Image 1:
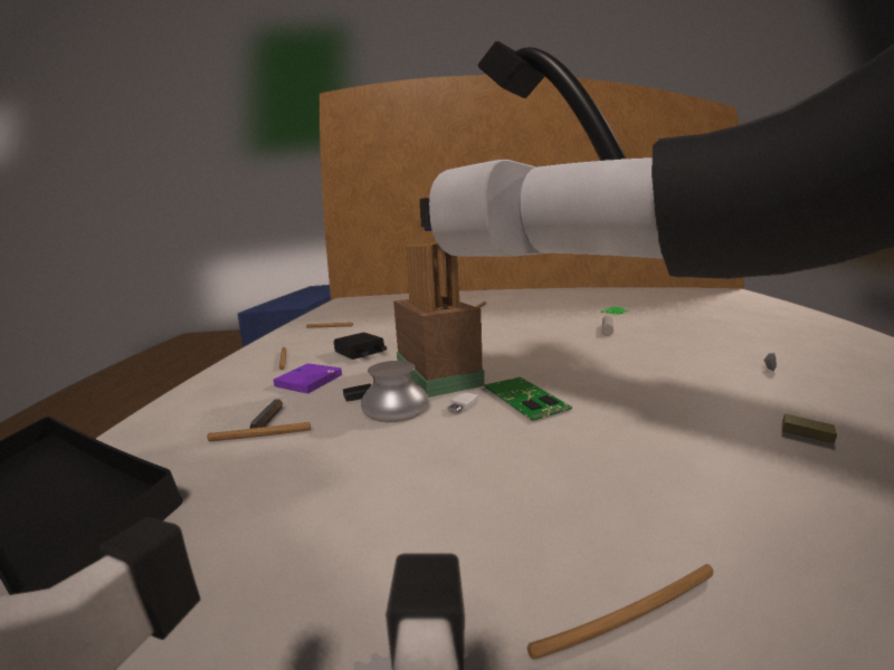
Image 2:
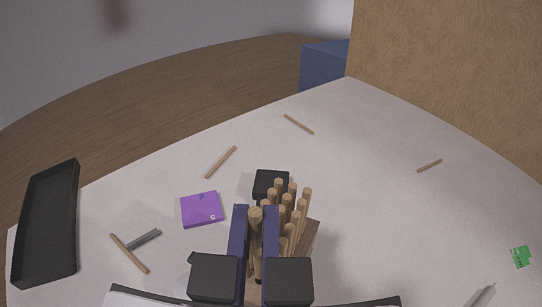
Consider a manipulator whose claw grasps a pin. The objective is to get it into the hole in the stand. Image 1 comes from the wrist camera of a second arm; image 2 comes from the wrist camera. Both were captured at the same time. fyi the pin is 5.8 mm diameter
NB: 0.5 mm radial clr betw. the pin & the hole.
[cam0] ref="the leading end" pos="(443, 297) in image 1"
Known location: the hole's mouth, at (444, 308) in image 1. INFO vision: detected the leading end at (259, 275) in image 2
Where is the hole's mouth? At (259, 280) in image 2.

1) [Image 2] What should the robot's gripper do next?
It's lined up and straight, so guide it straight in.
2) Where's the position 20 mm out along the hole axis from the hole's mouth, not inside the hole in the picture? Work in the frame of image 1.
(442, 282)
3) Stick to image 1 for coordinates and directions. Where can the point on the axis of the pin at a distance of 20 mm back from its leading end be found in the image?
(442, 270)
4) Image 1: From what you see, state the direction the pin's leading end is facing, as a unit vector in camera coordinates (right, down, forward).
[0.06, 0.96, 0.26]
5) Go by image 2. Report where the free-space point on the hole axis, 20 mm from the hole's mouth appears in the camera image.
(258, 269)
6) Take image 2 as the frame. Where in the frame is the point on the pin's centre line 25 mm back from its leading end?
(258, 260)
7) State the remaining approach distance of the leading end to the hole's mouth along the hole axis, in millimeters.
8.7 mm
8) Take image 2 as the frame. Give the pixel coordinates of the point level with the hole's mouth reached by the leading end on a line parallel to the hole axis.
(260, 279)
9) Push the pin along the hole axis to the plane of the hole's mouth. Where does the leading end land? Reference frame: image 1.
(444, 308)
